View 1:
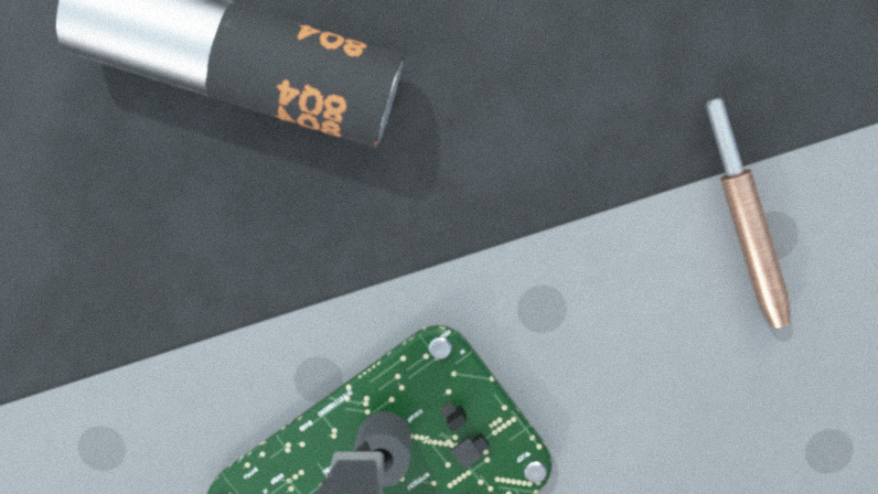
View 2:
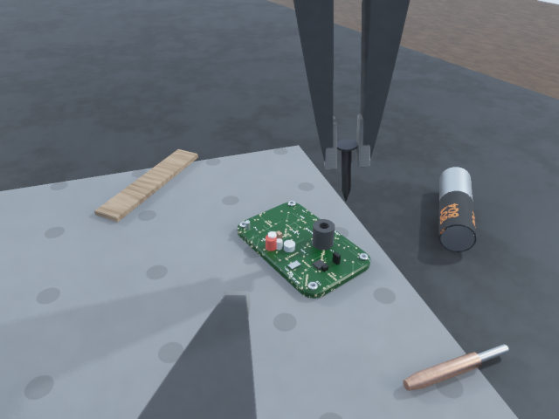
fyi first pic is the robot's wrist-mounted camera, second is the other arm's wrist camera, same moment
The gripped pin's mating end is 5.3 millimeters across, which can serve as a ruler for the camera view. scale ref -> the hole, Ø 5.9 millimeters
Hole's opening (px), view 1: x=380, y=460
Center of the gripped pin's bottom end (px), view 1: x=365, y=442
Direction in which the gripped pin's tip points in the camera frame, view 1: [0.00, -0.27, 0.96]
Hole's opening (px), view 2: x=324, y=225
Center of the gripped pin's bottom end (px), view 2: x=345, y=200
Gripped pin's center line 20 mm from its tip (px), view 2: x=346, y=170
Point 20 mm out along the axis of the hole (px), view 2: x=326, y=197
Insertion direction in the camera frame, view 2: [-0.01, 0.81, 0.58]
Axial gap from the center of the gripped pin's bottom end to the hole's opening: 17 mm
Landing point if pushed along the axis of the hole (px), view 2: x=343, y=223
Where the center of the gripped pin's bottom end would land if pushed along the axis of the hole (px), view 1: x=371, y=412
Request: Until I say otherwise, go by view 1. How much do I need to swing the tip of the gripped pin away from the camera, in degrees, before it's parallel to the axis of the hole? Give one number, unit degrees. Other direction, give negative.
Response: +5
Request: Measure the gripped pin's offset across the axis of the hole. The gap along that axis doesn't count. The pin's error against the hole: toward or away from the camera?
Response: Toward
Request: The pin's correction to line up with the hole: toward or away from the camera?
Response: Away
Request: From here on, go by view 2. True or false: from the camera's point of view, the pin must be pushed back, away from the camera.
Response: False
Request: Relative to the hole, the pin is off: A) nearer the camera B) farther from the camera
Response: B
